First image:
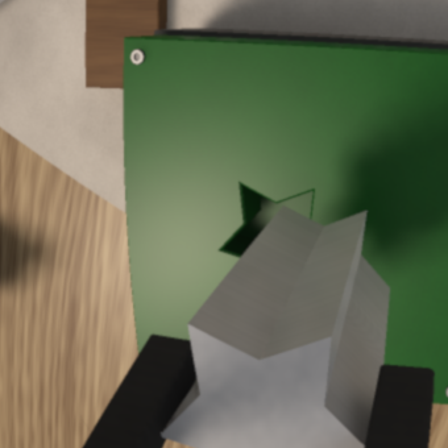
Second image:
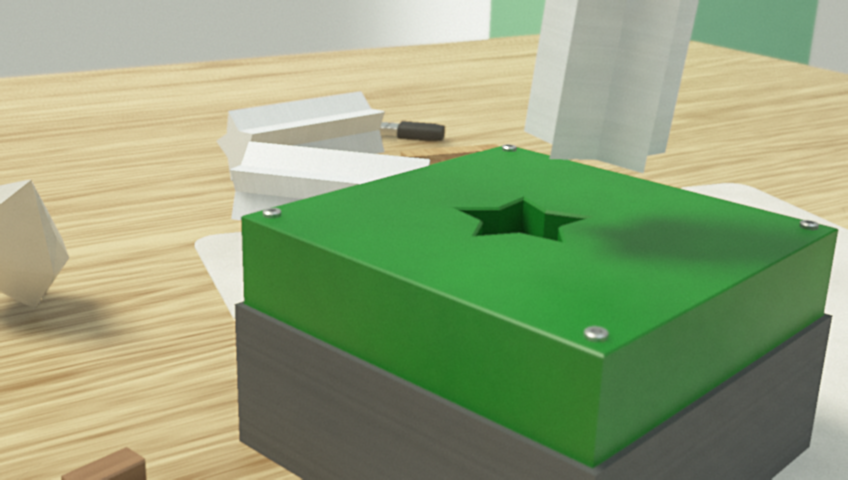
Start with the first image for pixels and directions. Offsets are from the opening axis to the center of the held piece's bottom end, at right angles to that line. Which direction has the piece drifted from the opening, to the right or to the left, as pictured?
It has drifted to the right.

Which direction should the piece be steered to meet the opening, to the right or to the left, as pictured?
It should be steered to the left.

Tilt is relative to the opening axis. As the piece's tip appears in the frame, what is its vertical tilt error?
Tip tilted down

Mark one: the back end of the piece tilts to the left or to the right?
right

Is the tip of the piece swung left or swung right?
It's swung left.
